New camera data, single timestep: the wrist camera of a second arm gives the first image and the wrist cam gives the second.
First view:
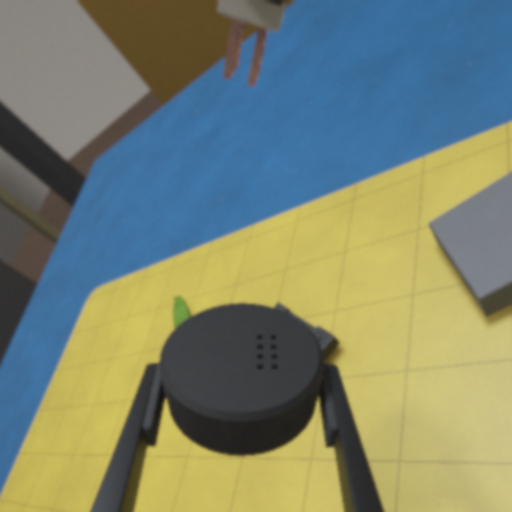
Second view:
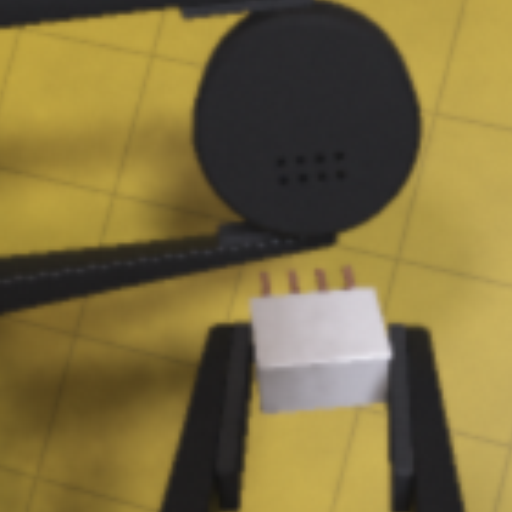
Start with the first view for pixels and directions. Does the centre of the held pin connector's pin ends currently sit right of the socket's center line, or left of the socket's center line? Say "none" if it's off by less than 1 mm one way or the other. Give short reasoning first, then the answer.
Tip at (242, 76), socket at (267, 351)
Gap along the axis ≈ 57.6 mm
Pushed straight in, it lands at (245, 352)
Its miss has a component of 22.1 px left
Scale that way ≈ 4.01 px/mm
Offset = 22.1 / 4.01 = 5.5 mm
Answer: Left
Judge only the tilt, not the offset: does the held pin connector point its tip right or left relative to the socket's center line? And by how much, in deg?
Left, 13 degrees
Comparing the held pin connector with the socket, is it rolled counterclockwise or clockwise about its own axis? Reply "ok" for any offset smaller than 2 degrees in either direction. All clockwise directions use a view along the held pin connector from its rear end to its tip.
Clockwise
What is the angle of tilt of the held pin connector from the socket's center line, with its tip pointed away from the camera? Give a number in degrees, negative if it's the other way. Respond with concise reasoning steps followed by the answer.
If it were straight, the held pin connector would be seen about 77° from end-on
It's seen about 82° from end-on
Its rear end leans 82 - 77 = 5° away from the camera, so its tip points towards the camera
Answer: -5
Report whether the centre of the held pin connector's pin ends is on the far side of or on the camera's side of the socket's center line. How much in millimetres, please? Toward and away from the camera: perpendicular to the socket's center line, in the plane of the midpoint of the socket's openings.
Camera's side, 0.6 mm
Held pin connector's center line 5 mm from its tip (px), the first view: (249, 34)
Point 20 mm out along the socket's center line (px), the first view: (270, 284)
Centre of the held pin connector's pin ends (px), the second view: (305, 283)
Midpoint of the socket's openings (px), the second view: (311, 169)
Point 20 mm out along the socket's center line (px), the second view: (312, 211)
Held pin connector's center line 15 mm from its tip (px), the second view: (320, 362)
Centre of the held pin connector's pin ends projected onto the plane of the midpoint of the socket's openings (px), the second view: (305, 140)
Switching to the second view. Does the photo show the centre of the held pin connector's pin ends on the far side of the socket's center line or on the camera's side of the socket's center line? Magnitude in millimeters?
Camera's side, 5.4 mm
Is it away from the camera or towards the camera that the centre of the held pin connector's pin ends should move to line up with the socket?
Away
